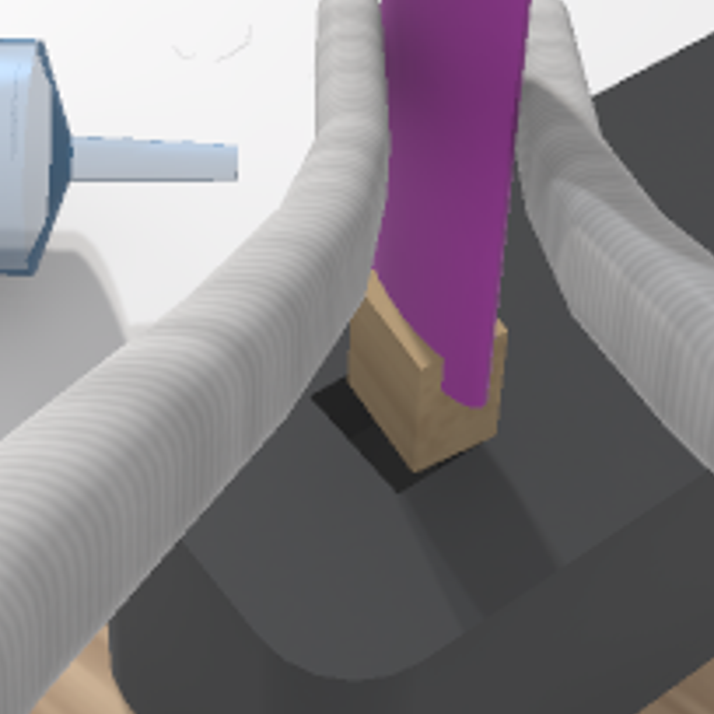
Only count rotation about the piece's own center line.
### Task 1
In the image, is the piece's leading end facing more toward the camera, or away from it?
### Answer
Away
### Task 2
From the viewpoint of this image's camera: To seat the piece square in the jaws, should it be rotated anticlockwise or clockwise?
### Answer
Clockwise
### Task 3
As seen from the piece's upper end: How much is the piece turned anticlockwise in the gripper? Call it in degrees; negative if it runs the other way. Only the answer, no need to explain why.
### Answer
+30
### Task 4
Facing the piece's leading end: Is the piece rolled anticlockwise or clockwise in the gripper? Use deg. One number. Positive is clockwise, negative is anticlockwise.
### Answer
+30
